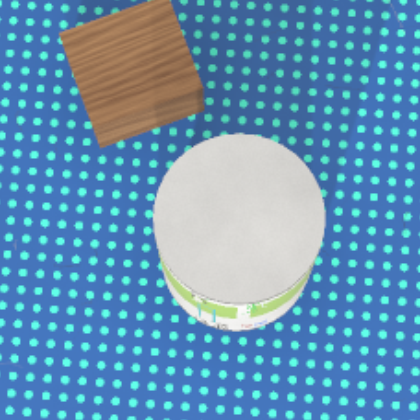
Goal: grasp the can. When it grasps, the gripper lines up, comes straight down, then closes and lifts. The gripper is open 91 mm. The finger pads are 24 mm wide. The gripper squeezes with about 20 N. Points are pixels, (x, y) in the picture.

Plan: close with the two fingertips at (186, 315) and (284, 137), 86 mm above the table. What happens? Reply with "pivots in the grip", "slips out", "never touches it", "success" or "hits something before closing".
success
